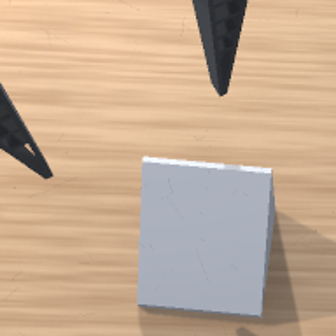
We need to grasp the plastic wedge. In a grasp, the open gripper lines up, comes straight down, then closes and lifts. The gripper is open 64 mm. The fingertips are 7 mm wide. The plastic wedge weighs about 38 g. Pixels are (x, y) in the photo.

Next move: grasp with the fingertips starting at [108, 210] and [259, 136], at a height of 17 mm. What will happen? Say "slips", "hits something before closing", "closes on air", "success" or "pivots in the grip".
slips
